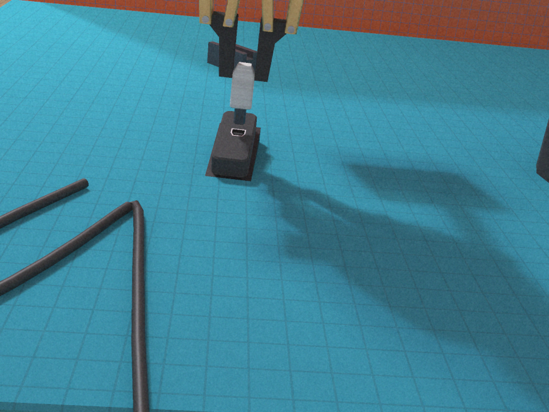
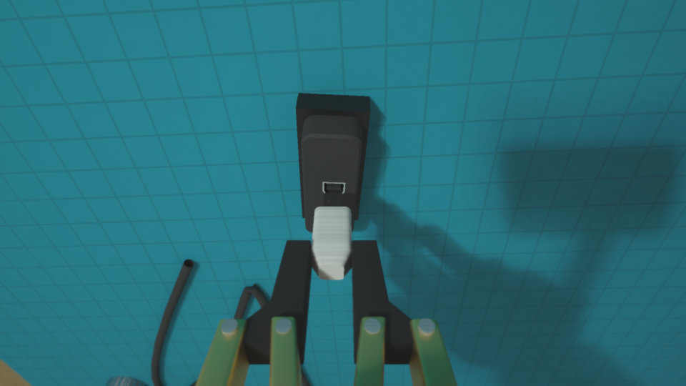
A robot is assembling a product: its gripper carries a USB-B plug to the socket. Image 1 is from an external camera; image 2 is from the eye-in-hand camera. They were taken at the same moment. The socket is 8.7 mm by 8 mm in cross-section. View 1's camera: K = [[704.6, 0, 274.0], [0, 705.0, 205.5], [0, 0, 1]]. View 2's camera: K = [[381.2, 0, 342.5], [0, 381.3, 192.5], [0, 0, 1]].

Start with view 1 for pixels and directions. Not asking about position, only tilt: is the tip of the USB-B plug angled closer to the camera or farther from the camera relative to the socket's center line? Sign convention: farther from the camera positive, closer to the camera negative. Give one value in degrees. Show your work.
Tip at [239, 122]
30 mm back along its center line: [243, 80]
If it were straight, that would be at [241, 83]
The difference has a component of 3.5 px farther from the camera
At about 0.67 px/mm, that's 3.5 / 0.67 = 5.2 mm
Its back end leans asin(5.2 / 30) = 10° that way, so its tip points closer to the camera
=> -10
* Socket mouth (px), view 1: [238, 132]
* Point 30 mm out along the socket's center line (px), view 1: [240, 93]
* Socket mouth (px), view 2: [333, 189]
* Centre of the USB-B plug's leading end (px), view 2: [333, 199]
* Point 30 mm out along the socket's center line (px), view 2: [331, 244]
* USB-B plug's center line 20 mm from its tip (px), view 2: [332, 230]
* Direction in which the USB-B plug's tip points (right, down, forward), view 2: [0.00, -0.61, 0.79]
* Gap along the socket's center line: 7.0 mm
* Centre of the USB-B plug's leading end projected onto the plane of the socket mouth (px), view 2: [334, 187]
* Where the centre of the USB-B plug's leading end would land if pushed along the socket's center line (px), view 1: [238, 131]
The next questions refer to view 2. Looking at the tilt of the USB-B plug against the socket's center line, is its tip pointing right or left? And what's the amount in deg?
1° left
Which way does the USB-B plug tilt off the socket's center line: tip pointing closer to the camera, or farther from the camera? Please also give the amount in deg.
10° farther
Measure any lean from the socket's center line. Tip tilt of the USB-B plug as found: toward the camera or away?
As found, the tip is tilted 10° away from the camera.
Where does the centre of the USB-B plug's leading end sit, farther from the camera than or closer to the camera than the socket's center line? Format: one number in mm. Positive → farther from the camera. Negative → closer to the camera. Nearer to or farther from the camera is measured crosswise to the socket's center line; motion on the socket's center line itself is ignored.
-1.3
